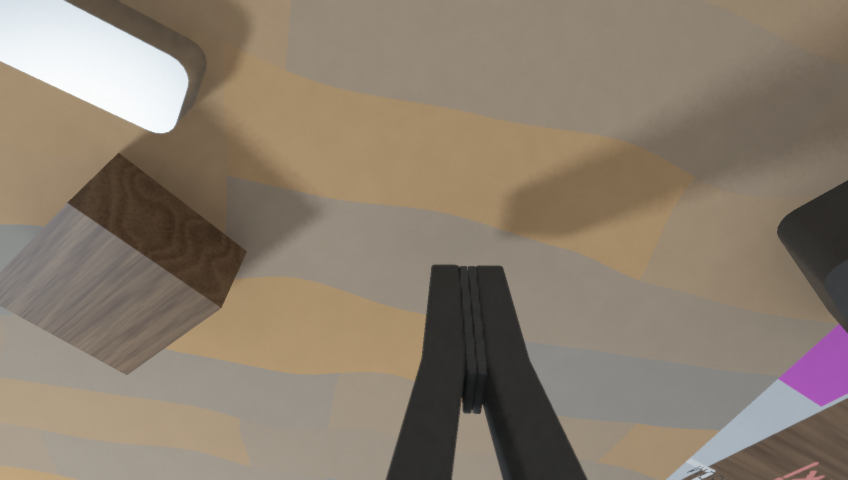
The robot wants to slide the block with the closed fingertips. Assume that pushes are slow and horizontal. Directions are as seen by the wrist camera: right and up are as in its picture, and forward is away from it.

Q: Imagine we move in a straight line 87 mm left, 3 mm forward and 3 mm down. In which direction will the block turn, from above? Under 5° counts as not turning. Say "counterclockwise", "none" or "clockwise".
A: clockwise

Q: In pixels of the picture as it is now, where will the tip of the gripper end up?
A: (108, 296)

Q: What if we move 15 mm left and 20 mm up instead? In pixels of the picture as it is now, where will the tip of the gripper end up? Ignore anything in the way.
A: (401, 202)

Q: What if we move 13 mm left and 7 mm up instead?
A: (411, 259)

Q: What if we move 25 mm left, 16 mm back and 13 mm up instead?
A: (354, 229)

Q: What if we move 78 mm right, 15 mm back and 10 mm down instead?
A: (840, 338)

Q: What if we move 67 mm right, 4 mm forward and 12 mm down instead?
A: (736, 333)

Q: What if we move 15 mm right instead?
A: (528, 286)
